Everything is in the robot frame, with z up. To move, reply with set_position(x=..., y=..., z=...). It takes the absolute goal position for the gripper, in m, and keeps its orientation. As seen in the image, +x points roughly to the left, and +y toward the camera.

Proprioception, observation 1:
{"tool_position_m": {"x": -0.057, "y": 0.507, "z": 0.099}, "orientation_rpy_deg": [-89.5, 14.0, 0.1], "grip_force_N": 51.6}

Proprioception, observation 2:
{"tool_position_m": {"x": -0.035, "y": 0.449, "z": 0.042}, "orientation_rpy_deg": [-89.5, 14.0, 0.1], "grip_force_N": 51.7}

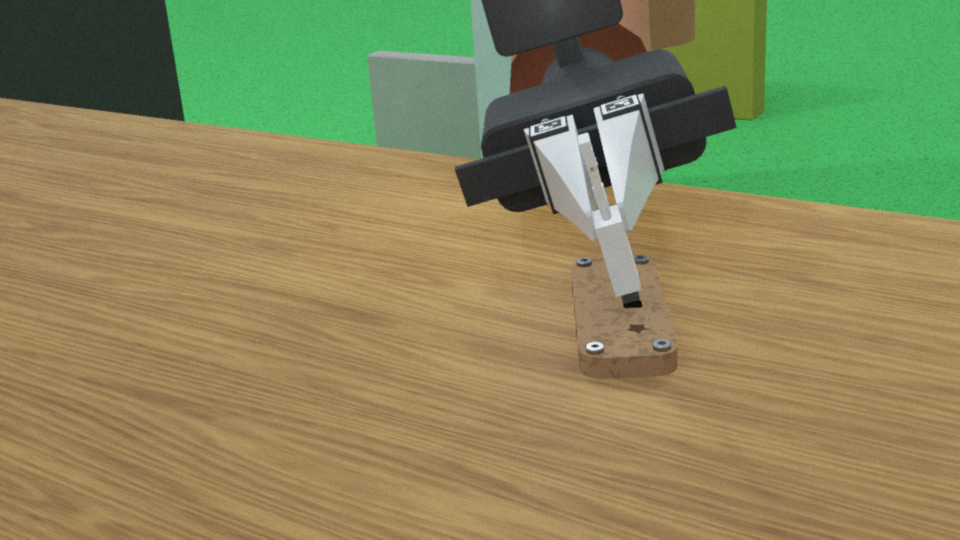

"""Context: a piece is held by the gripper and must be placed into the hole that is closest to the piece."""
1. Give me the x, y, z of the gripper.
{"x": -0.035, "y": 0.449, "z": 0.042}
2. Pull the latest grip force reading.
51.7 N
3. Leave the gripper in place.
set_position(x=-0.035, y=0.449, z=0.042)
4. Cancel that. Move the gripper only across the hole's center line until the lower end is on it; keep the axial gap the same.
set_position(x=-0.036, y=0.448, z=0.042)
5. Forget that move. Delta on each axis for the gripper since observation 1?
{"x": 0.022, "y": -0.058, "z": -0.057}
